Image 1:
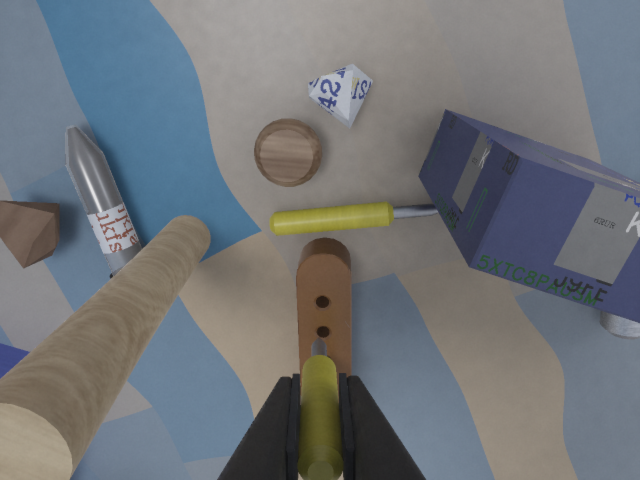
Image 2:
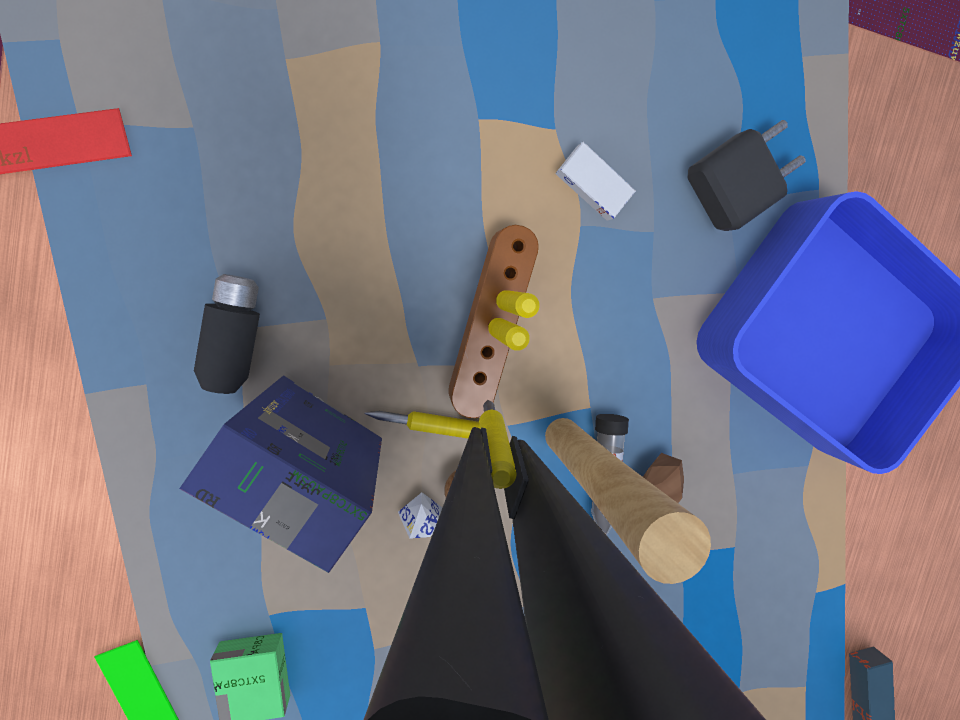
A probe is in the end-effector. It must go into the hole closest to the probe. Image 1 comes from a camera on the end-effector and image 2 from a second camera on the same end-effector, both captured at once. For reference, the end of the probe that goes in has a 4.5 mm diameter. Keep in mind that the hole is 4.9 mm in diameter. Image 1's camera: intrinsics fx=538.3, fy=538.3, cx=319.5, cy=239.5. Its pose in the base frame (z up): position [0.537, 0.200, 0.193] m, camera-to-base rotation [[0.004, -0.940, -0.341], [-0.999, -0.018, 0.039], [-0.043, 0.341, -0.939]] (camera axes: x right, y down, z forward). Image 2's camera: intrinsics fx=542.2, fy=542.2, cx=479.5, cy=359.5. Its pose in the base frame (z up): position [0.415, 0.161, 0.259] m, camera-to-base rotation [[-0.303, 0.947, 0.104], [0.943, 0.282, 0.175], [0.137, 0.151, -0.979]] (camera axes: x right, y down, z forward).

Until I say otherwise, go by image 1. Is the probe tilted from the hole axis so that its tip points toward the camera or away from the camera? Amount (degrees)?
away, 8.2 degrees
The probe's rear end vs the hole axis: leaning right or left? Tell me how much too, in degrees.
right, 2.2 degrees
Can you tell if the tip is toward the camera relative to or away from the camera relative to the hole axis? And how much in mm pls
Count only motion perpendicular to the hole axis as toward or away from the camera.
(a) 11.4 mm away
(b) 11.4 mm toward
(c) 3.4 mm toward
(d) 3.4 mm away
c
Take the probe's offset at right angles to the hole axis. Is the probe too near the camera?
Yes
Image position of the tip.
(318, 338)
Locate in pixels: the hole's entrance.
(322, 303)
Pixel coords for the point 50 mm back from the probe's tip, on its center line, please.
(320, 427)
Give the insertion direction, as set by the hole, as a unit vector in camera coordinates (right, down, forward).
[0.04, -0.34, 0.94]
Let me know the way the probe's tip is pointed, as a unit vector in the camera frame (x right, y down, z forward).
[-0.01, -0.21, 0.98]
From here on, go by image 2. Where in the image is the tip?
(487, 400)
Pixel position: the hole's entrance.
(480, 378)
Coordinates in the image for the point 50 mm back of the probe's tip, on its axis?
(497, 454)
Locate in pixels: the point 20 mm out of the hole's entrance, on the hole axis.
(486, 387)
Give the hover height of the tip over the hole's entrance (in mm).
30.8 mm
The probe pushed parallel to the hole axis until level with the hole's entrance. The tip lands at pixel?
(477, 385)
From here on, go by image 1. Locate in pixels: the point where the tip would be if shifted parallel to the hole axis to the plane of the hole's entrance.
(322, 294)
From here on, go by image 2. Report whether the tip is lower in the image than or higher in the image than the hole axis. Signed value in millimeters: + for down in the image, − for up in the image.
+3.2
